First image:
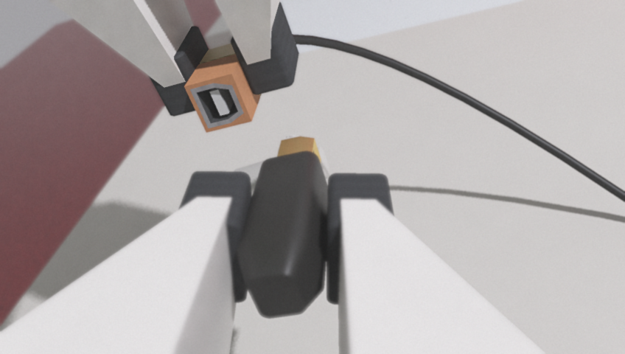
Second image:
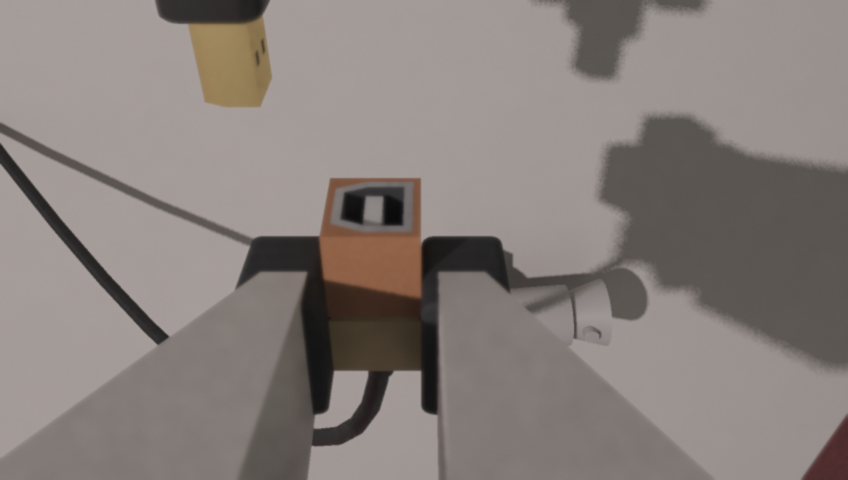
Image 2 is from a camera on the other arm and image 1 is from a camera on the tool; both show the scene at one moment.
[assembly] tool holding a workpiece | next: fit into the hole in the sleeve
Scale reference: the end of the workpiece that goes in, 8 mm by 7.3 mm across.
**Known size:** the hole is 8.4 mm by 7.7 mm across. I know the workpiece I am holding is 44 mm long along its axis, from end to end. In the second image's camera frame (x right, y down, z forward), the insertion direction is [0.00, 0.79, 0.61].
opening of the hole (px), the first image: (218, 104)
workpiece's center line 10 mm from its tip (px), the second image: (224, 18)
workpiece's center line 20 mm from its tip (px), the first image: (292, 205)
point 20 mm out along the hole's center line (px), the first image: (196, 149)
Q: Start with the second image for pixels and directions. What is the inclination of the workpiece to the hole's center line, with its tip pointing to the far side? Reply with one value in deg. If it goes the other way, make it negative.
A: 1
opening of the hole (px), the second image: (373, 205)
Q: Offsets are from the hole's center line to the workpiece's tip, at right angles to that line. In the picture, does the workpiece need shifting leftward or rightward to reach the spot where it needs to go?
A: It needs shifting rightward.
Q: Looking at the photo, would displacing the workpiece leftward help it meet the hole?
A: No
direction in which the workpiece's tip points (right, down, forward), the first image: [0.08, -0.54, 0.84]
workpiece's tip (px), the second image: (238, 93)
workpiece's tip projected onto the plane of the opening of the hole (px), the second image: (249, 155)
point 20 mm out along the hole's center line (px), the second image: (365, 53)
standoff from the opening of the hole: 9.3 mm
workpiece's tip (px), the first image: (302, 151)
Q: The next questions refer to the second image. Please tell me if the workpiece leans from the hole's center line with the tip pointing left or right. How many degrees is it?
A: 1 degree right
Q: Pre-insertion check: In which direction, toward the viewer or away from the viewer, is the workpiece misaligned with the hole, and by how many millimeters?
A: Away from the viewer, 15.0 mm
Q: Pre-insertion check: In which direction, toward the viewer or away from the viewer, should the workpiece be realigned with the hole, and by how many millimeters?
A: Toward the viewer, 15.0 mm
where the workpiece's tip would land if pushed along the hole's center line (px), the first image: (305, 130)
